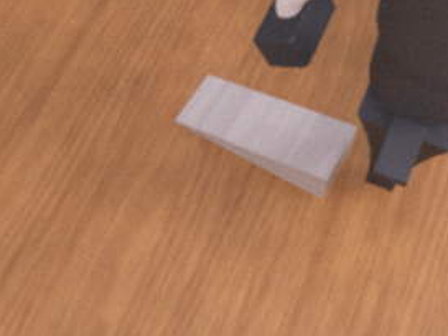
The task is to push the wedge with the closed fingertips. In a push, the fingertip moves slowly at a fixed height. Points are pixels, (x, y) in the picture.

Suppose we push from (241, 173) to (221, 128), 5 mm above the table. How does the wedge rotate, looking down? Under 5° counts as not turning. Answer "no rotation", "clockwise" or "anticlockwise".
clockwise
